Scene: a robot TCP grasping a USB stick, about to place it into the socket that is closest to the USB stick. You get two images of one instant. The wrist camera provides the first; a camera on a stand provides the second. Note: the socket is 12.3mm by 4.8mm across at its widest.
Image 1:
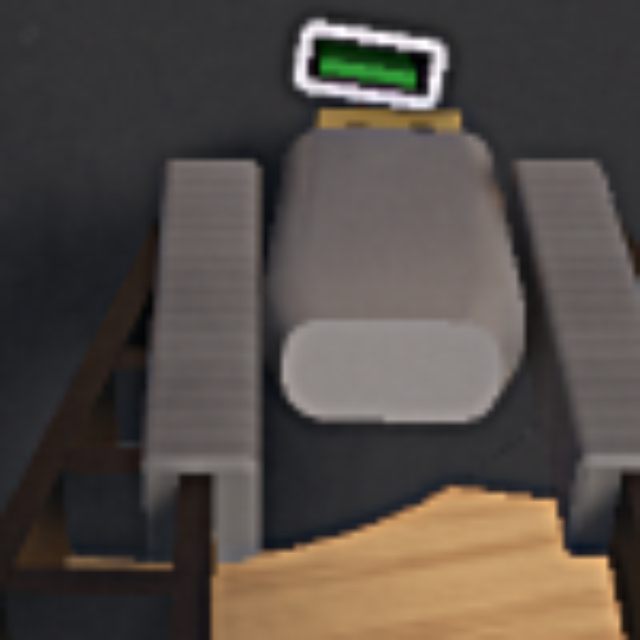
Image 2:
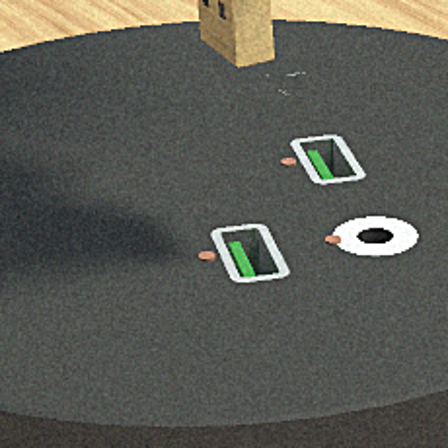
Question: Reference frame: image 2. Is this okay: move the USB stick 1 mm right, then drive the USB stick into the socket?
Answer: Not yet. Swing the USB stick's tail end 4° right and 3° towards the camera, pivoting on its tip. Twist it 9° clockwise, as seen from its tail end. Then make that move, and guide it straight in.
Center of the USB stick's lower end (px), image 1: [388, 135]
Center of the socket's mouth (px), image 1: [370, 65]
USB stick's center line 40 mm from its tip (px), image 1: [391, 313]
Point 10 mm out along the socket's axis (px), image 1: [377, 87]
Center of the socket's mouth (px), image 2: [249, 252]
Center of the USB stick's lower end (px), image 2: [237, 50]
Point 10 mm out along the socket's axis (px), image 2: [247, 176]
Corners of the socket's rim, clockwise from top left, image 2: [219, 232], [257, 227], [280, 273], [240, 278]
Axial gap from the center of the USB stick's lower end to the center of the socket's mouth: 25 mm
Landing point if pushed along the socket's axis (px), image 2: [243, 253]
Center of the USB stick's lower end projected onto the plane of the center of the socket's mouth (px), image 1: [369, 73]
